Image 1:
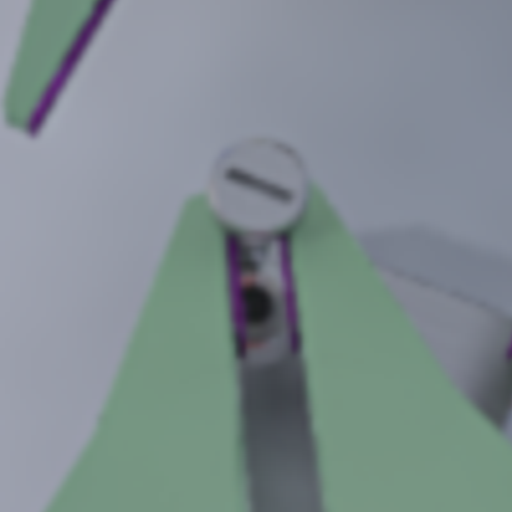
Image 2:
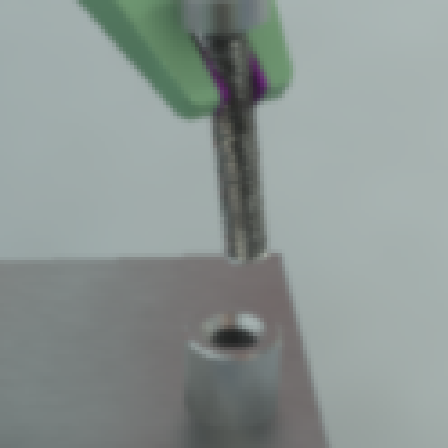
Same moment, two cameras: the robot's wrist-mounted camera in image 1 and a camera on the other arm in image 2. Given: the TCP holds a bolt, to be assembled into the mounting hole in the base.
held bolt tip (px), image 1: (246, 255)
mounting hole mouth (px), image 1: (251, 302)
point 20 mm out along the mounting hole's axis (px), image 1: (245, 264)
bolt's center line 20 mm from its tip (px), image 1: (252, 222)
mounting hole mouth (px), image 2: (233, 330)
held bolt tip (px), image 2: (247, 255)
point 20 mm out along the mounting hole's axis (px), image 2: (236, 205)
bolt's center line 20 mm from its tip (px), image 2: (233, 116)
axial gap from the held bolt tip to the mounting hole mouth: 14 mm
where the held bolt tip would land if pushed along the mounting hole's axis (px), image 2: (244, 341)
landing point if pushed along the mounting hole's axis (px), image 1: (250, 282)
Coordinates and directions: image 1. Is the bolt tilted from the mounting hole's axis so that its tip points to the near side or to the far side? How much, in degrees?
5° to the far side
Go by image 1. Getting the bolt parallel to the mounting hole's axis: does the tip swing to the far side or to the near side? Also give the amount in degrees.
5° to the near side
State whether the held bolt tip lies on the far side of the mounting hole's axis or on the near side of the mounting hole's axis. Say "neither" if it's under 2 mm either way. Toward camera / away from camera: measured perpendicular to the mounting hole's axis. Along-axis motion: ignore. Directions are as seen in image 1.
far side
